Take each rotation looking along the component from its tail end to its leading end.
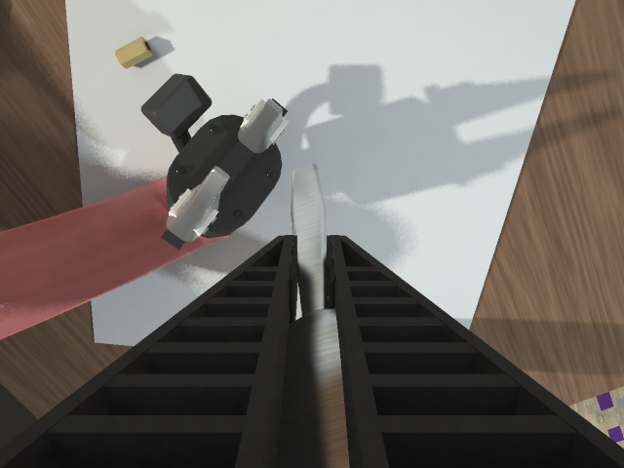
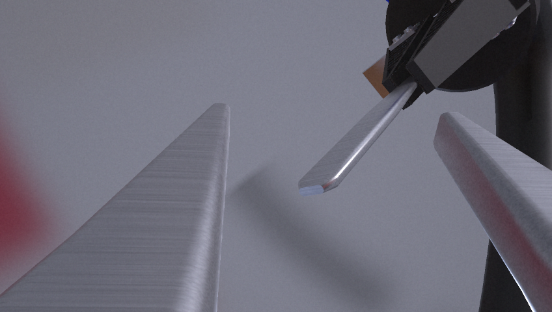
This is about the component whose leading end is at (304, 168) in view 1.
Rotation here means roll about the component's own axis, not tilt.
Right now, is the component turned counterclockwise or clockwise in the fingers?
Counterclockwise
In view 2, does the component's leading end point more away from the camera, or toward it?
Toward
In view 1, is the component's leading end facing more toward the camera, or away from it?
Away
